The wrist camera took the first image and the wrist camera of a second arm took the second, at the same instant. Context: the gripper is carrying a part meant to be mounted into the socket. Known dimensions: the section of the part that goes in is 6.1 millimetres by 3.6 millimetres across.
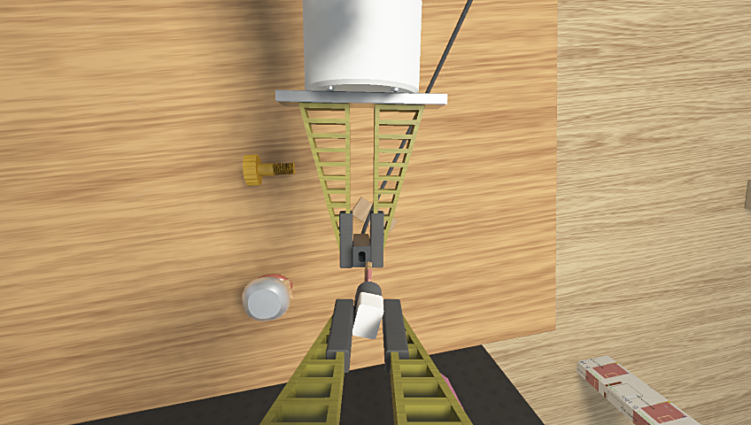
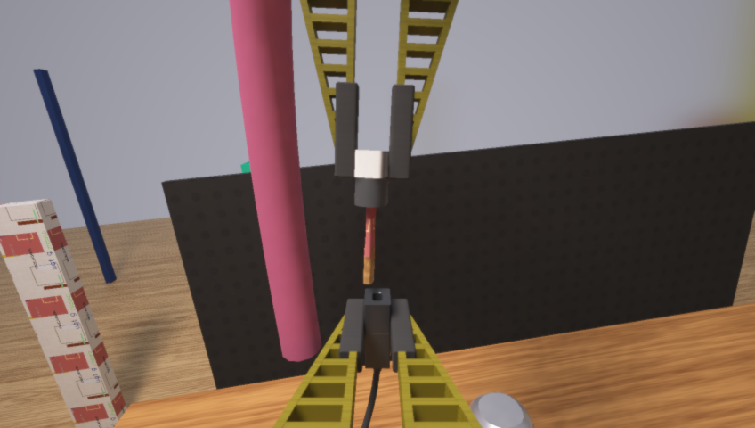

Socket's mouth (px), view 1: [361, 257]
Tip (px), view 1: [368, 266]
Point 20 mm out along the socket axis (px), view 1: [362, 268]
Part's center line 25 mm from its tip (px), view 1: [368, 287]
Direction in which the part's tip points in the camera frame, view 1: [-0.02, -0.27, 0.96]
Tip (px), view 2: [368, 281]
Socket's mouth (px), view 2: [377, 296]
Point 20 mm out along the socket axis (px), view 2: [377, 252]
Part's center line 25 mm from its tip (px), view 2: [370, 224]
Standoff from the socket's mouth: 5 mm
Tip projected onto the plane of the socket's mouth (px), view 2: [368, 291]
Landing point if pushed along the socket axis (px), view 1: [368, 263]
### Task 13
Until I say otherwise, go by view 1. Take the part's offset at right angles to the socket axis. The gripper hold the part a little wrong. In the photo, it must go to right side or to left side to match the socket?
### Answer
Left side
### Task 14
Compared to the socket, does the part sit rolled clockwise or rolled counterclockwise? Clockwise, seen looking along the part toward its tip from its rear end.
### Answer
Clockwise
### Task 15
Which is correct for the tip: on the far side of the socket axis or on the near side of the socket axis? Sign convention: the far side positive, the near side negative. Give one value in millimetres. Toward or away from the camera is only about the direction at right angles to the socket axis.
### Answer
5
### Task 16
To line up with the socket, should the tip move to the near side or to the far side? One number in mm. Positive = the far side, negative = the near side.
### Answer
-5
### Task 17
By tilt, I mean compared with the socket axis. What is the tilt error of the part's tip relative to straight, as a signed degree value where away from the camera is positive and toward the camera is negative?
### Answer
-5°
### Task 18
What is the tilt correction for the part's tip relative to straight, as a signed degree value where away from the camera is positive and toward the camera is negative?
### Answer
+5°
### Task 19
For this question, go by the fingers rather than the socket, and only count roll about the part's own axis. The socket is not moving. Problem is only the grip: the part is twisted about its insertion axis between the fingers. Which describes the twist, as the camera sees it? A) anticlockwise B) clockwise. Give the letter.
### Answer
B
